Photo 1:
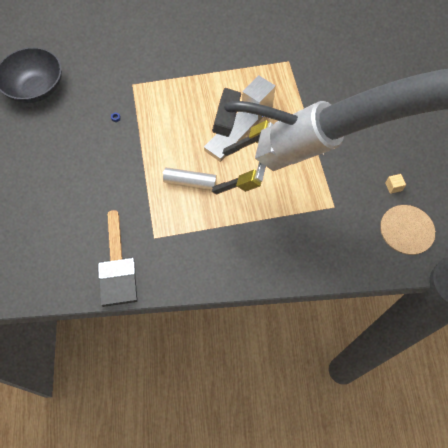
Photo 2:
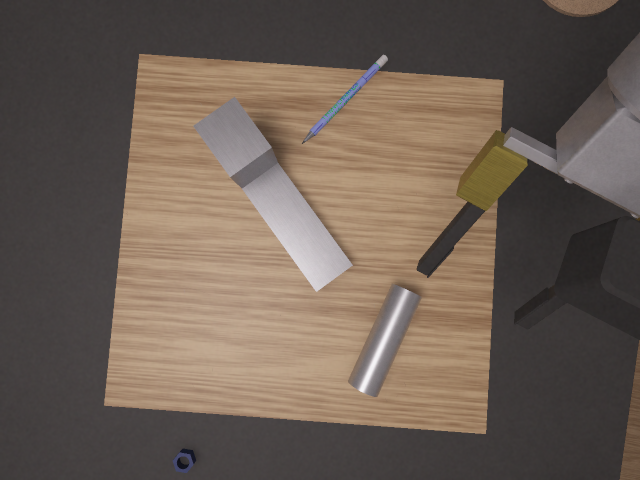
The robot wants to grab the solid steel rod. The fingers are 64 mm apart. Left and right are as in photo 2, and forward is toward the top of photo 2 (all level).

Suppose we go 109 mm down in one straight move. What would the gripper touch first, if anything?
The table
